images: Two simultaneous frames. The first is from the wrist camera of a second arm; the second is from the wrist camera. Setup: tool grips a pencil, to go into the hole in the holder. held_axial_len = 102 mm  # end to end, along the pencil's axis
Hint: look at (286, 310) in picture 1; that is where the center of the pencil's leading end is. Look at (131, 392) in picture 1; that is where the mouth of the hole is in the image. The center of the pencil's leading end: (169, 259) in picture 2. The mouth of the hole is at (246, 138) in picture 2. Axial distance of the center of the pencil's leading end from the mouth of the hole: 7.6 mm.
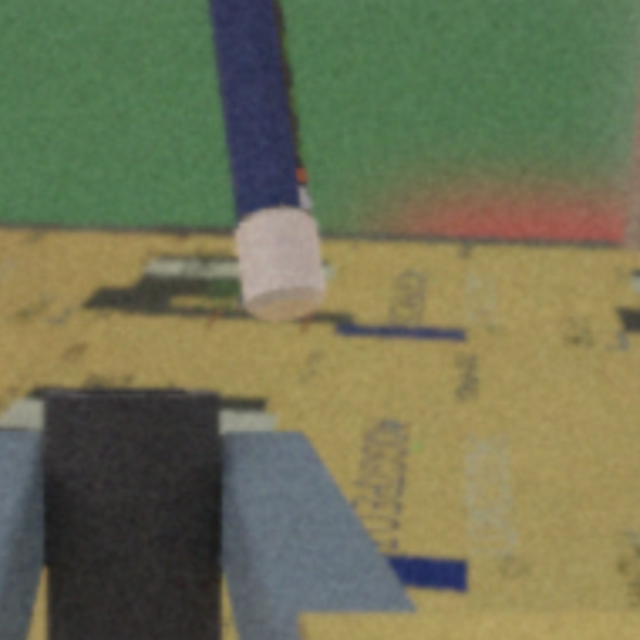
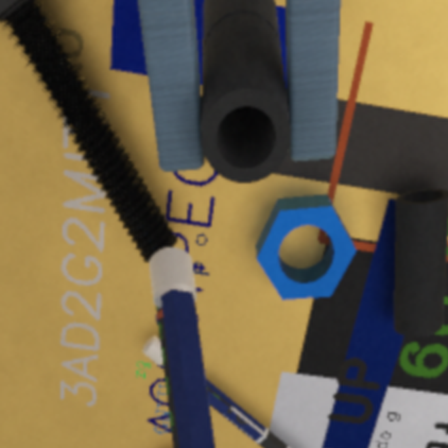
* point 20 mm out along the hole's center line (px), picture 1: (130, 175)
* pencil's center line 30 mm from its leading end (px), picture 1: (251, 56)
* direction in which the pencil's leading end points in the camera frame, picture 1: [0.10, 0.97, -0.24]
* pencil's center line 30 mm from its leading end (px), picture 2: (187, 390)
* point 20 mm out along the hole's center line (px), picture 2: (249, 195)
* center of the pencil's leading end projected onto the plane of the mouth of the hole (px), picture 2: (171, 237)
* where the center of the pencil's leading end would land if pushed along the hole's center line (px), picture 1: (286, 381)

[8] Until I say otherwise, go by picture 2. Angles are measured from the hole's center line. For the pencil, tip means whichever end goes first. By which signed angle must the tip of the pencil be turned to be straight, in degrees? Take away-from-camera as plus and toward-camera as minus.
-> +19°

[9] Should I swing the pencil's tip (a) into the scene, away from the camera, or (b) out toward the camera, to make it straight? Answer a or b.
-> a

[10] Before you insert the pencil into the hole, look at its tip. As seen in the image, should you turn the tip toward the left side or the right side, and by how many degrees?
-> The right side, 7 degrees

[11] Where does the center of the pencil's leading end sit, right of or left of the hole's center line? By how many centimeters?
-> left, 1.5 cm

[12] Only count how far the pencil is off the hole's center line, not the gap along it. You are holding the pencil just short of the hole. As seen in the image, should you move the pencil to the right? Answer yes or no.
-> Yes

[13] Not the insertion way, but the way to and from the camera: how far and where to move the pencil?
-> 20 mm closer to the camera

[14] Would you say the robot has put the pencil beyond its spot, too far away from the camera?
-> Yes
